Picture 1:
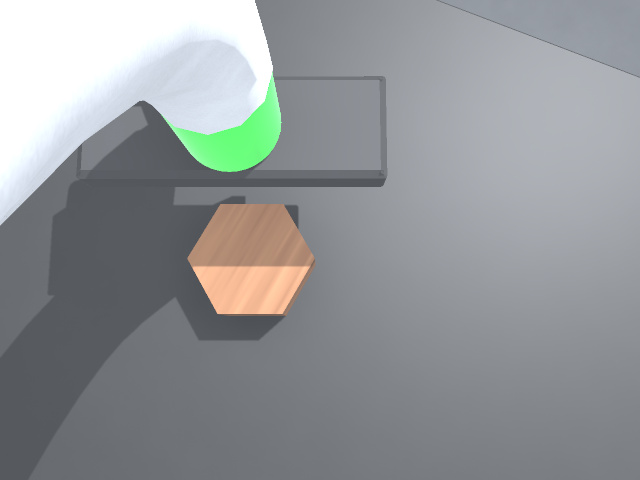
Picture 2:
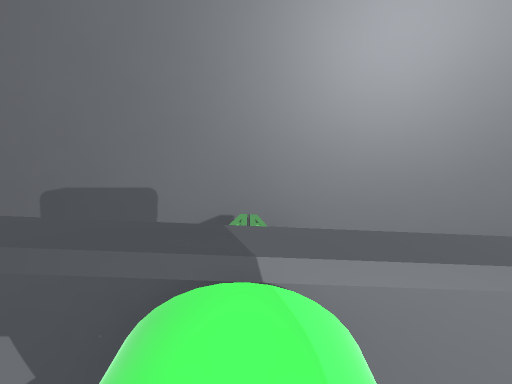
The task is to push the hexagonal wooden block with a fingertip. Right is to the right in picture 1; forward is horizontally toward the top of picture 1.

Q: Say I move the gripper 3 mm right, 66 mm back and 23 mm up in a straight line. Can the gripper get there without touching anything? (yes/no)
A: no
